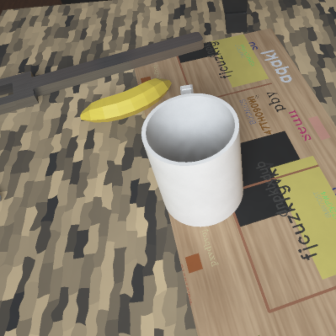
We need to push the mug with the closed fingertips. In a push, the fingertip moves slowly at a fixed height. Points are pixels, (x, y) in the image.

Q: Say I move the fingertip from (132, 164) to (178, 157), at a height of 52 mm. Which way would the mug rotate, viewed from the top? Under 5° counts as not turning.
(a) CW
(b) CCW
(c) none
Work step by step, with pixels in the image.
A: In the image, it goes mostly right.
The center of mass is at (197, 161). Projected to the push's height, it's at (196, 154).
The push's line passes through the center of mass.
Pushing right, through the center of mass, slides it with almost no turn.
Answer: c
